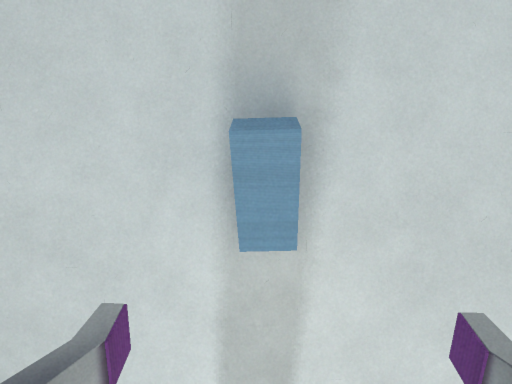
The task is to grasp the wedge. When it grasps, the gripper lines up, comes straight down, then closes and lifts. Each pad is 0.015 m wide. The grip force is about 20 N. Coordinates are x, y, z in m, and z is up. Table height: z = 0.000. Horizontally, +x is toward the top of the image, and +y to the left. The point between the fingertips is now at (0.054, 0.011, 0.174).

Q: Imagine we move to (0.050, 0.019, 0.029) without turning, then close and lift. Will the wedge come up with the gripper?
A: No

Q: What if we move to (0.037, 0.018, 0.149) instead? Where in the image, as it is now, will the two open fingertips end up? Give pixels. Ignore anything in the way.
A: (136, 325) and (398, 332)

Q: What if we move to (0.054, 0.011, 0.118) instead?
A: (169, 240) and (395, 246)

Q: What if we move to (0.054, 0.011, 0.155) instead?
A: (146, 289) and (428, 297)

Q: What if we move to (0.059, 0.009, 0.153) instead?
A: (152, 273) and (434, 280)

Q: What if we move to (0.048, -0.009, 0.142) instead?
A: (213, 287) and (471, 294)

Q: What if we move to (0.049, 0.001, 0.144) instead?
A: (183, 287) and (445, 294)
